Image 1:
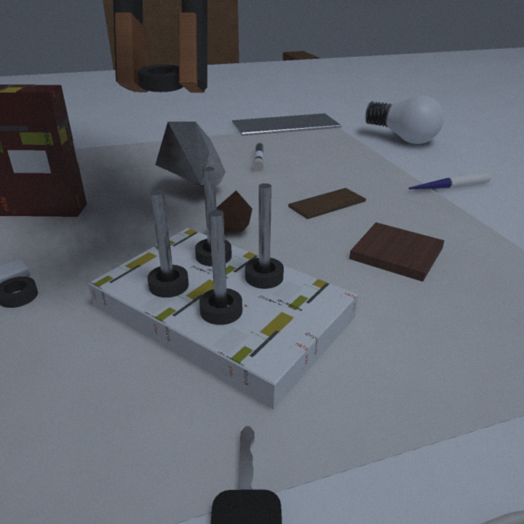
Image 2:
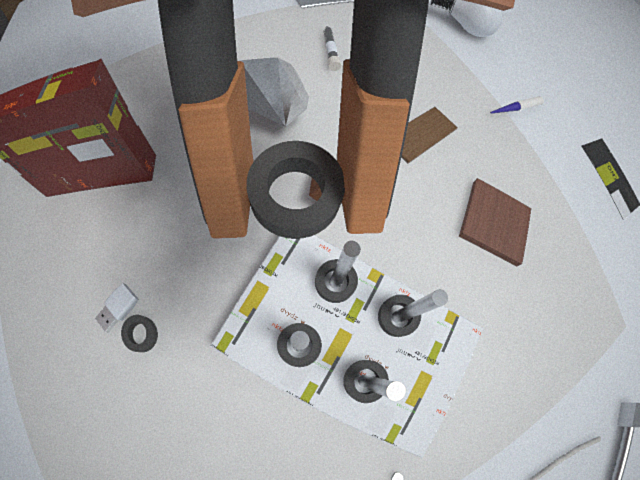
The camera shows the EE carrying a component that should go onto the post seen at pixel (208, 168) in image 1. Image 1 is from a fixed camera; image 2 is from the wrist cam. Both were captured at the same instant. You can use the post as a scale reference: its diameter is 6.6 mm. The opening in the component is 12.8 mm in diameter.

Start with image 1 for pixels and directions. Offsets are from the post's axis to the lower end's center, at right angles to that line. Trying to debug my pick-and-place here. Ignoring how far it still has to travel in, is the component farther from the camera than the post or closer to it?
Farther

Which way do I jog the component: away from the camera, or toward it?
toward

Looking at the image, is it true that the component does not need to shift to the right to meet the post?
No

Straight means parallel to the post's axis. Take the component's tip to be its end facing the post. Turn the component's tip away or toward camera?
toward

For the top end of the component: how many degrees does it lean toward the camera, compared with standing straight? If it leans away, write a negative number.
+4°

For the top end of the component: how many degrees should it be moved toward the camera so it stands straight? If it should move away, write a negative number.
-4°
